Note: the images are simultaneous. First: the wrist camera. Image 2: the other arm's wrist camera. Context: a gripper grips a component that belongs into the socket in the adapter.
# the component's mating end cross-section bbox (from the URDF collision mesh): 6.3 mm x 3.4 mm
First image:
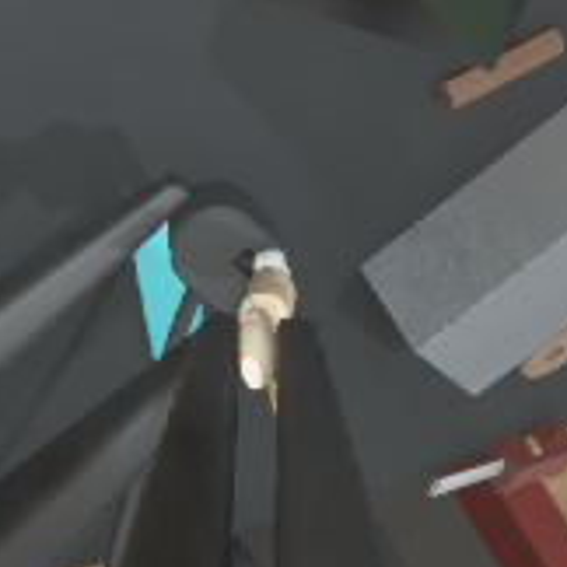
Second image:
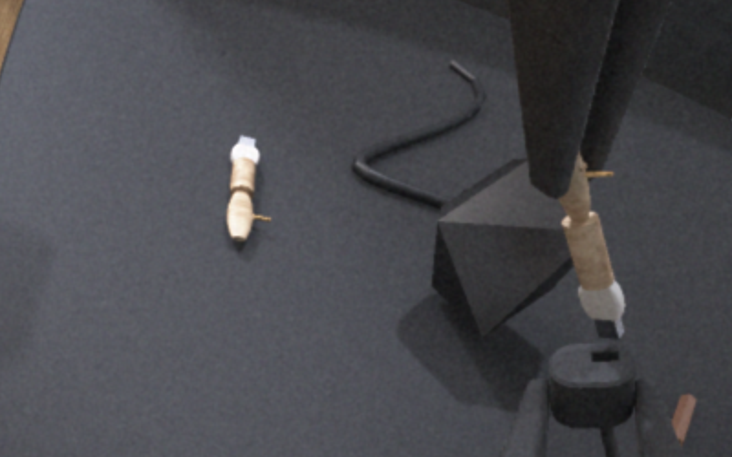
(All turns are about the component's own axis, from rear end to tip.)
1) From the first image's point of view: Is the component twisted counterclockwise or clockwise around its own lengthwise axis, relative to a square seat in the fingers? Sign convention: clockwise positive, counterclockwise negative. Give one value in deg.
-17
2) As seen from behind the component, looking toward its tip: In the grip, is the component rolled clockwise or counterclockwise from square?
counterclockwise
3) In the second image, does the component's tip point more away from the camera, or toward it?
away
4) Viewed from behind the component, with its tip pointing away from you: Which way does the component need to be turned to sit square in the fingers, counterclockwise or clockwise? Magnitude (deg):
clockwise, 17°
